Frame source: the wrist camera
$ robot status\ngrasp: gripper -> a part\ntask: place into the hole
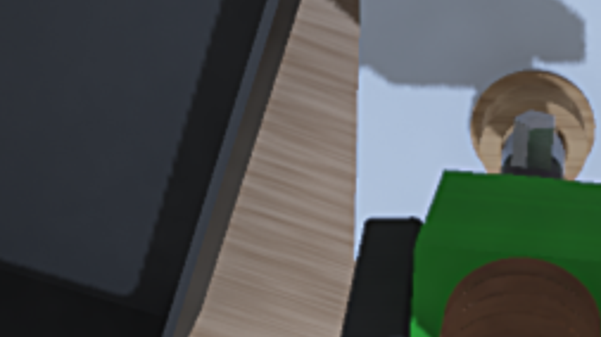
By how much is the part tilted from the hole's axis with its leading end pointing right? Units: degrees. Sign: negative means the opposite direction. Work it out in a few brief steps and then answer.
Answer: Leading end at (533, 150)
30 mm back along its center line: (526, 254)
If it were straight, that would be at (538, 261)
The difference has a component of 11.6 px left
At about 7.23 px/mm, that's 11.6 / 7.23 = 1.6 mm
Its rear end leans asin(1.6 / 30) = 3° that way, so its leading end points right
Answer: +3
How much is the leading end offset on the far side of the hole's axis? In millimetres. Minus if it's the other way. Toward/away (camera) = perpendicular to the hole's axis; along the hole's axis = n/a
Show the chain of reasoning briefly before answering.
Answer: Leading end at (533, 150), hole at (533, 149)
Gap along the axis ≈ 6.7 mm
Pushed straight in, it lands at (532, 131)
Its miss has a component of 18.3 px towards the camera
Scale that way ≈ 5.07 px/mm
Offset = 18.3 / 5.07 = 3.6 mm
Answer: -3.6
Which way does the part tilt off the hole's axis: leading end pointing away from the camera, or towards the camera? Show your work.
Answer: Leading end at (533, 150)
30 mm back along its center line: (526, 254)
If it were straight, that would be at (538, 261)
The difference has a component of 7.3 px towards the camera
At about 6.23 px/mm, that's 7.3 / 6.23 = 1.2 mm
Its rear end leans asin(1.2 / 30) = 2° that way, so its leading end points away from the camera
Answer: away
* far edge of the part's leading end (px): (534, 176)
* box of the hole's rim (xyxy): [500, 120, 566, 178]
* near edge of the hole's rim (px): (532, 119)
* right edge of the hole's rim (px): (566, 148)
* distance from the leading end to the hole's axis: 3.6 mm
